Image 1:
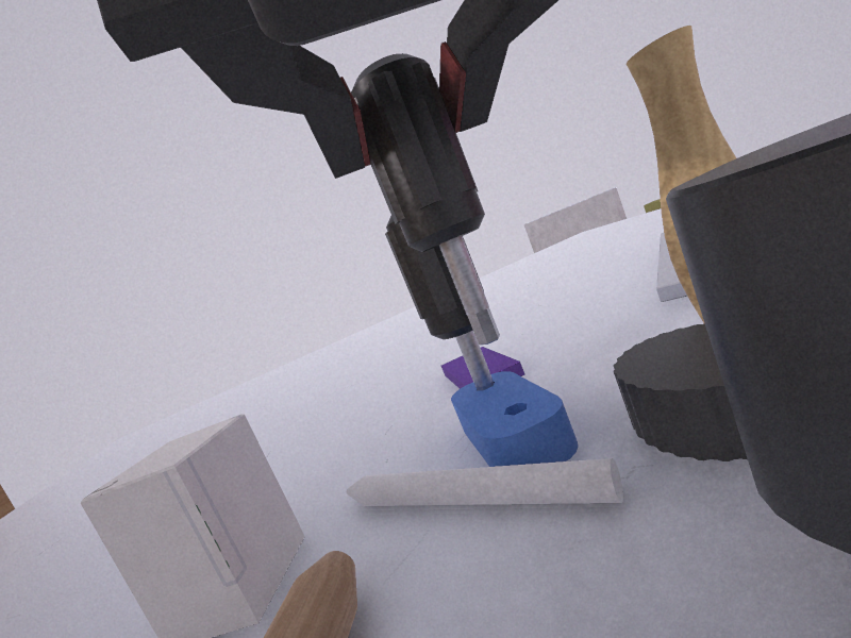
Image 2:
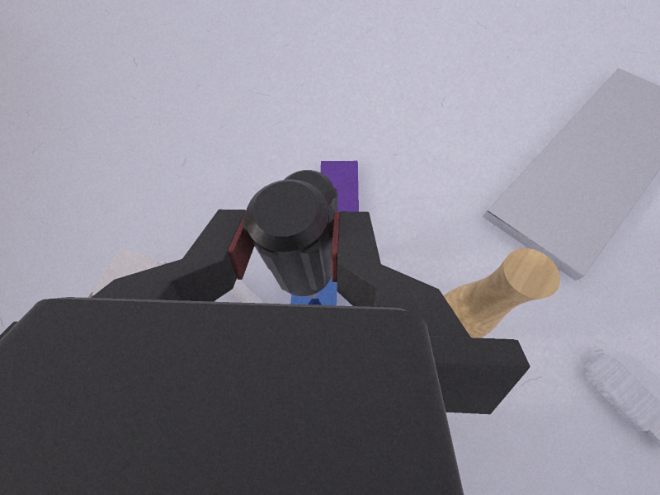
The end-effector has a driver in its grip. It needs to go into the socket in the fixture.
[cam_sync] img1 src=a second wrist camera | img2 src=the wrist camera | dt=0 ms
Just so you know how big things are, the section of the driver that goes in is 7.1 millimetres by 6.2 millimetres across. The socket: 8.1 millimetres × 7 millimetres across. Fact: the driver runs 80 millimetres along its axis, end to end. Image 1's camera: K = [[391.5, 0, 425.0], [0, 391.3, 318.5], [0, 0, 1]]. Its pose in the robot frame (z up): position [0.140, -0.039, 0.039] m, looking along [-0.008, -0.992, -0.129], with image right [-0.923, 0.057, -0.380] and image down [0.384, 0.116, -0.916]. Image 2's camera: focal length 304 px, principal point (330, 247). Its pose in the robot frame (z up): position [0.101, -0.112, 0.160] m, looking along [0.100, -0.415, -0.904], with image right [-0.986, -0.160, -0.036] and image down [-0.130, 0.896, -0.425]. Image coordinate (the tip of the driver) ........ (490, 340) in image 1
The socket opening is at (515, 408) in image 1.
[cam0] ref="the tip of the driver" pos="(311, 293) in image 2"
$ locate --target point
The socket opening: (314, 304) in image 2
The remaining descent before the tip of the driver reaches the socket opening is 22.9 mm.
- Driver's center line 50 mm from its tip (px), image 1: (427, 181)
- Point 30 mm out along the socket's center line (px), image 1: (480, 319)
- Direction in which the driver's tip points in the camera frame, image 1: [0.38, 0.92, 0.13]
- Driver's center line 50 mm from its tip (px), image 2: (299, 253)
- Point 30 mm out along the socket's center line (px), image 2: (309, 289)
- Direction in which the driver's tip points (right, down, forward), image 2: [0.04, 0.42, 0.90]
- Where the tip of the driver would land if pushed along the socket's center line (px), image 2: (315, 304)
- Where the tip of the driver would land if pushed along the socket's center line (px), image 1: (516, 408)
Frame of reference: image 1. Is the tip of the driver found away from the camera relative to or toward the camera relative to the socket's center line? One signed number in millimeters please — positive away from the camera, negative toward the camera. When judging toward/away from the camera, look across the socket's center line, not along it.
0.2
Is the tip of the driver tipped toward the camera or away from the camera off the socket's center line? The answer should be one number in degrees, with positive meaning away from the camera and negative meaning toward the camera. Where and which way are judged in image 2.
0
